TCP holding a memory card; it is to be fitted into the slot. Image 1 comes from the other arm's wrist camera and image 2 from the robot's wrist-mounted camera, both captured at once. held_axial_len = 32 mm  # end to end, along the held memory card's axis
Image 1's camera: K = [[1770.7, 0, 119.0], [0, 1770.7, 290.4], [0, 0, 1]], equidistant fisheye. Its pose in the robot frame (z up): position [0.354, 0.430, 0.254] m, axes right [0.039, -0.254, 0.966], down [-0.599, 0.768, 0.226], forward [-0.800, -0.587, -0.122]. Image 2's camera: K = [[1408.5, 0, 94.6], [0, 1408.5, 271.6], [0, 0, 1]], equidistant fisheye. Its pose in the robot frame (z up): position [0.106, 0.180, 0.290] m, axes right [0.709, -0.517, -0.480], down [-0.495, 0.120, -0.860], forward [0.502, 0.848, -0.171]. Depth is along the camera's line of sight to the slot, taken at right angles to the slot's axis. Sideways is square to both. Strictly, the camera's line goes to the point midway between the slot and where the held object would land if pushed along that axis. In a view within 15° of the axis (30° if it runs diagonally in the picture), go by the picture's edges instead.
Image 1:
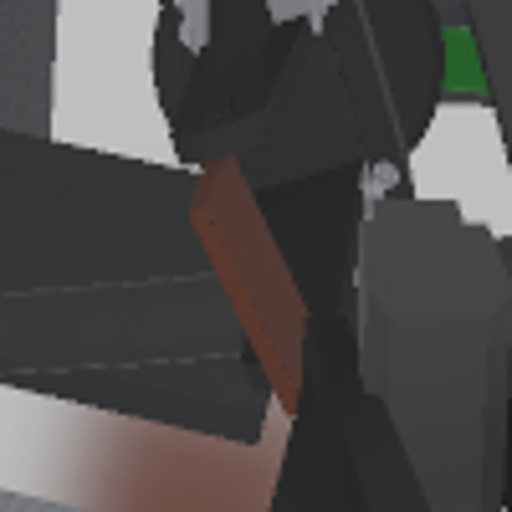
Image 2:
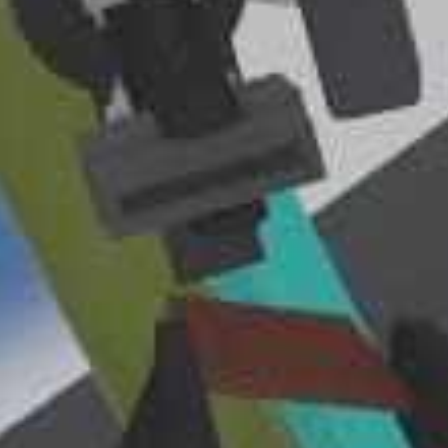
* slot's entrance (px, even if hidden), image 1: (410, 349)
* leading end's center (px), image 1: (247, 315)
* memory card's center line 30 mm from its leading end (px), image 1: (259, 234)
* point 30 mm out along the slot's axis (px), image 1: (398, 269)
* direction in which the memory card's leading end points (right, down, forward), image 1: [-0.11, 0.30, -0.95]
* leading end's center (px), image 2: (257, 312)
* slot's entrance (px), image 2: (211, 181)
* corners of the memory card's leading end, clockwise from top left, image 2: (167, 293), (348, 315), (345, 330), (164, 309)
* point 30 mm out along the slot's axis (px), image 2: (238, 236)
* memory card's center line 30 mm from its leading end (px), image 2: (303, 388)
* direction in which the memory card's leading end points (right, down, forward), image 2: [-0.06, -0.25, 0.97]
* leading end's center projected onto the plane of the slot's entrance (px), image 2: (249, 293)
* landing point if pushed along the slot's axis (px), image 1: (244, 340)

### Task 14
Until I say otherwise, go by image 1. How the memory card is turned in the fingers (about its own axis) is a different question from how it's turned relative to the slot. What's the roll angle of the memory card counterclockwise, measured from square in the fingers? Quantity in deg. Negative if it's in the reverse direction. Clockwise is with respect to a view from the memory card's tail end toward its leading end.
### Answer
-8

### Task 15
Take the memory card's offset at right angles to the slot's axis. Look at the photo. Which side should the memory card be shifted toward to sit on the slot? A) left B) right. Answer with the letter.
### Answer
B

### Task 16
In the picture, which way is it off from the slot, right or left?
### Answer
left

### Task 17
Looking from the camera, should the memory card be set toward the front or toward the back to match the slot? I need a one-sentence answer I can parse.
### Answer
It should be set toward the back.

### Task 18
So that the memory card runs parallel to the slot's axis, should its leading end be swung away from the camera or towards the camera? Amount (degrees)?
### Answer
towards, 2°

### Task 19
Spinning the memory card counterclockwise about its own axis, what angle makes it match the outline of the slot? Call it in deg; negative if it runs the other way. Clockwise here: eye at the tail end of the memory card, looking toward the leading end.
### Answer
25
